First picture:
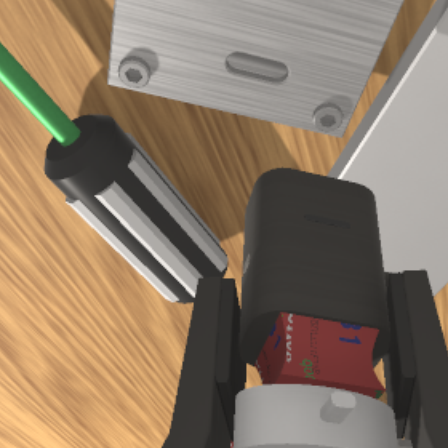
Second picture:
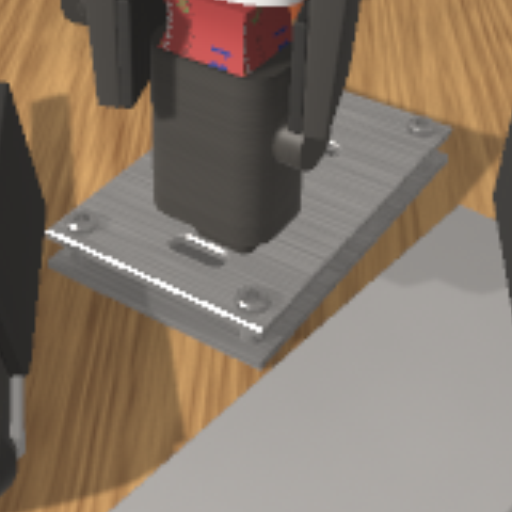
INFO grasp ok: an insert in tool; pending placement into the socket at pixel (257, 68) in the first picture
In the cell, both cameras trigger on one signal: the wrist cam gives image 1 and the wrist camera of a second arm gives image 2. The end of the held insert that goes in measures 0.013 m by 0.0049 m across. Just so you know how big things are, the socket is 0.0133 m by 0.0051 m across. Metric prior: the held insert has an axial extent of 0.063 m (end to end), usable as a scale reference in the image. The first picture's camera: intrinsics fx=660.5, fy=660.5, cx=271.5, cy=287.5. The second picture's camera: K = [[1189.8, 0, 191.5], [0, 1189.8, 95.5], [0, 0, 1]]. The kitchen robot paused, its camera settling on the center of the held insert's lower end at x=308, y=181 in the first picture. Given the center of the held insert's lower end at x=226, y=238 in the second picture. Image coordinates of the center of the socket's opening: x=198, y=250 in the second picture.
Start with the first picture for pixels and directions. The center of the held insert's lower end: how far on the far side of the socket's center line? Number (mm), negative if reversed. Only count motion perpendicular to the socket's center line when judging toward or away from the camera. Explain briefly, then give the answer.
The first picture: tip at x=308, y=181, socket at x=257, y=68
The second picture: tip at x=226, y=238, socket at x=198, y=250
Let g be the gap along the axis, d the offset away from the first picture's camera, and s the offset to the right in the first picture
s ≈ 10.7 mm
In the first picture it looks 22.0 mm out along the axis: 0.56 g + 0.83 d - 0.06 s = 22.0
In the second picture it looks 2.2 mm out along the axis: 0.77 g - 0.6 d - 0.2 s = 2.2
Solving: g = 17.6 mm, d = 15.4 mm
Answer: 15.4
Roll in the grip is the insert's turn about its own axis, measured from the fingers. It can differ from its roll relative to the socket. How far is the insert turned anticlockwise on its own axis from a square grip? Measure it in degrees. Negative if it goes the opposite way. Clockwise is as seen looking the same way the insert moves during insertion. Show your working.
Across its tip, its midline runs from x=281, y=174 to x=335, y=187
Square in the fingers, that would run from x=279, y=182 to x=337, y=179
So it's rolled about 20° clockwise
Answer: -20
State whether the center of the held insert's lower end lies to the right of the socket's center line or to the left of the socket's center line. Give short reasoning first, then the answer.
Tip at x=308, y=181, socket at x=257, y=68
Gap along the axis ≈ 17.6 mm
Pushed straight in, it lands at x=306, y=127
Its miss has a component of 49.1 px to the right
Scale that way ≈ 4.57 px/mm
Offset = 49.1 / 4.57 = 10.7 mm
Answer: Right
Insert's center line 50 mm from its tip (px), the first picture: x=315, y=390
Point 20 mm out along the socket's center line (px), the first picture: x=255, y=129
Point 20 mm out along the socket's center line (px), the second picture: x=198, y=171
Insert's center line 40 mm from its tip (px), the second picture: x=229, y=50
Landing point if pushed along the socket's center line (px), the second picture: x=225, y=310
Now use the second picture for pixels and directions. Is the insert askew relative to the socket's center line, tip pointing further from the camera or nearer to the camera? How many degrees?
0°
